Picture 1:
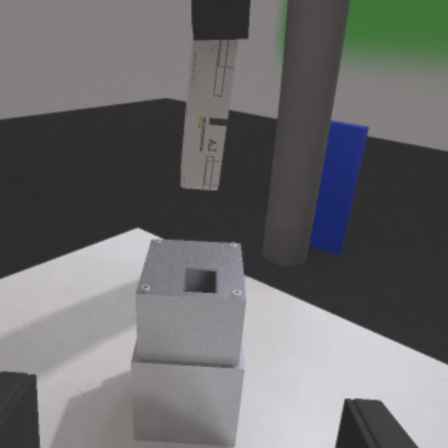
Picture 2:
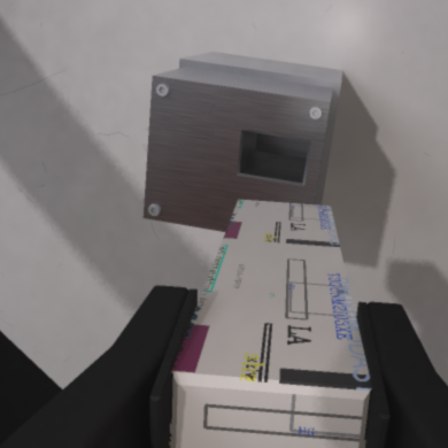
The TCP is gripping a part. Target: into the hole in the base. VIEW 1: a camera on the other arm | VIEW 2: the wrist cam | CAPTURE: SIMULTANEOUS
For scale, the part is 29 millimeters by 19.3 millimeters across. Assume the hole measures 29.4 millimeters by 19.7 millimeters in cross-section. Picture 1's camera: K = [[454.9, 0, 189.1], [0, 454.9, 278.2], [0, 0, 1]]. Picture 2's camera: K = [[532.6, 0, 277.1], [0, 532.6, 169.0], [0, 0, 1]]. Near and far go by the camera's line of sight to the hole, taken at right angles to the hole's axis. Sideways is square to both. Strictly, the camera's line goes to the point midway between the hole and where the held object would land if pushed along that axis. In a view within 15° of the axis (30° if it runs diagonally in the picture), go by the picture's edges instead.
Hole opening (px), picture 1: (200, 279)
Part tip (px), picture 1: (198, 179)
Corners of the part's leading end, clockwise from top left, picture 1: (183, 168), (212, 171), (215, 190), (183, 187)
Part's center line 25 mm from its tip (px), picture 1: (203, 133)
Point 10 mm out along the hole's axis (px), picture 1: (201, 266)
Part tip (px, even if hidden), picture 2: (282, 230)
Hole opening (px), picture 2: (273, 157)
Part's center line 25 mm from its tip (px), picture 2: (280, 260)
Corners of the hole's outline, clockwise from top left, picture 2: (243, 131), (308, 141), (302, 183), (238, 173)
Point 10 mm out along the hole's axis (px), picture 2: (270, 163)
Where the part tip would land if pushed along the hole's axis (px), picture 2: (300, 171)
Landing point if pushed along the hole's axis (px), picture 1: (193, 289)
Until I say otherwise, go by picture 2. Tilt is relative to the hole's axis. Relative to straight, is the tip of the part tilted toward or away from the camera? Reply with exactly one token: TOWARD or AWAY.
AWAY
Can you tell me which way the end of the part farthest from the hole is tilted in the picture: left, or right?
Right
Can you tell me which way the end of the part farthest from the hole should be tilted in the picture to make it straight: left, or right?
Left
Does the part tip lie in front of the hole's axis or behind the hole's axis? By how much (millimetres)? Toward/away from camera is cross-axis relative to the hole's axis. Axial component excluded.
Behind, 1 mm
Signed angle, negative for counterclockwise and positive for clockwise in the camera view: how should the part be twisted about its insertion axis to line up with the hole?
3.8°
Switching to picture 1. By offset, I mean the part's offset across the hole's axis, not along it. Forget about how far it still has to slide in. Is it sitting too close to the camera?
Yes
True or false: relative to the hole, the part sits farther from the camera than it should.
False
